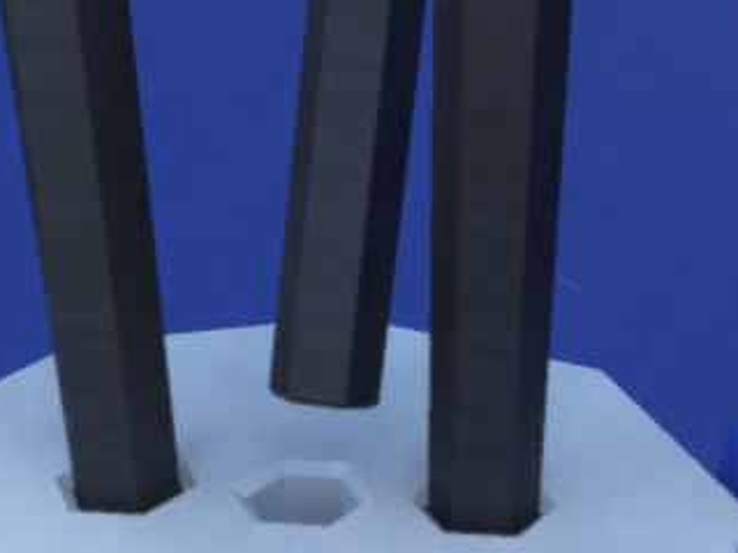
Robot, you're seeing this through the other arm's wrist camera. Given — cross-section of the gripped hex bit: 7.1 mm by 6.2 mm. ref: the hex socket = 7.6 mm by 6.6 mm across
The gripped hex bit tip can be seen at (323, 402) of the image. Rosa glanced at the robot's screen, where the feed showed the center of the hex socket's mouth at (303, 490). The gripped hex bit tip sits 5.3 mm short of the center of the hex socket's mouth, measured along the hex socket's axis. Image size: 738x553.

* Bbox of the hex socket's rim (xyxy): [246, 465, 359, 518]
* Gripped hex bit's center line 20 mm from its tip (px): (358, 73)
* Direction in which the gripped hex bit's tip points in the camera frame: [-0.12, 0.98, 0.17]
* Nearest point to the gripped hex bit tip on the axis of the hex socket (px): (299, 416)
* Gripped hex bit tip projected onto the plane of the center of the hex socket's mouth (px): (325, 475)
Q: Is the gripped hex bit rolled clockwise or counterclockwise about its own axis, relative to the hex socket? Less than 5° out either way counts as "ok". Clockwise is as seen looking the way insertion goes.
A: ok
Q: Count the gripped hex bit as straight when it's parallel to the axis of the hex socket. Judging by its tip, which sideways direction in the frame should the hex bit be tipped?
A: Right
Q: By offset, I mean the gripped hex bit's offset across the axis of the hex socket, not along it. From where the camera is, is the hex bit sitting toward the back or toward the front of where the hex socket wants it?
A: back
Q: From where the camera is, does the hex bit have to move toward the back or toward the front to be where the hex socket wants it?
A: front
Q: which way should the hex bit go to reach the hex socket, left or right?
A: left
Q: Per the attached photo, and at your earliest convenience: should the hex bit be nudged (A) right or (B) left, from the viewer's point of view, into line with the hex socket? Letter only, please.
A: B
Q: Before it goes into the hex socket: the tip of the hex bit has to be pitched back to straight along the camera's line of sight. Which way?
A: Away from the lens
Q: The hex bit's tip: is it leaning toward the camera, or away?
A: toward
